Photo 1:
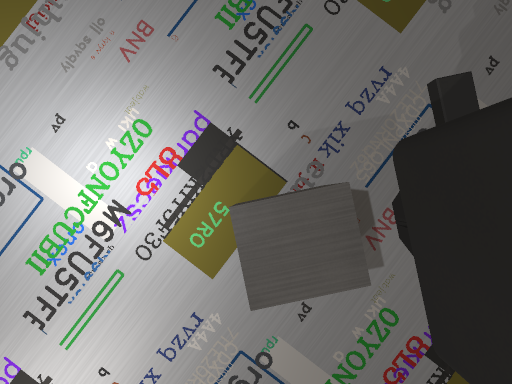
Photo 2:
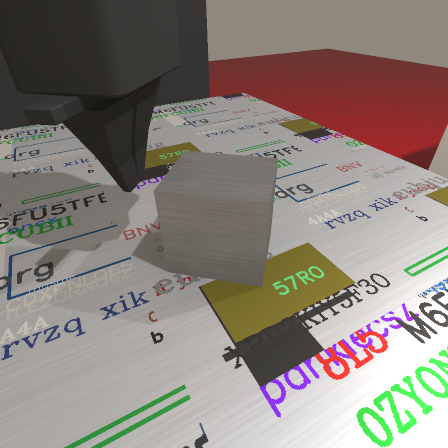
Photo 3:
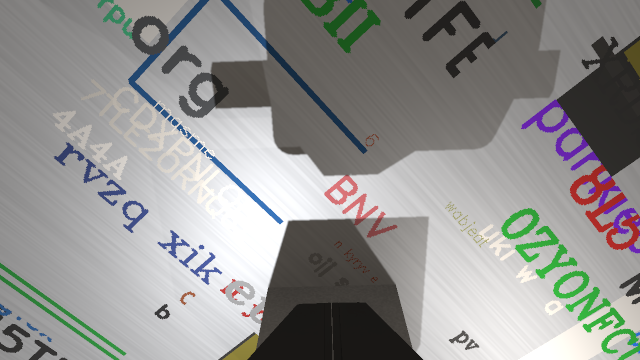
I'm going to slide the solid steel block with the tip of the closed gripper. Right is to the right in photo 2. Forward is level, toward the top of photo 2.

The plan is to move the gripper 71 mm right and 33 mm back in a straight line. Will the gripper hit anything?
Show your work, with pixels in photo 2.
Path of the gripper's tip: [134, 185] to [255, 215]
Height above the table: 45 mm to 45 mm
After 24 mm, a finger hits the solid steel block at [158, 186].
Answer: Yes.
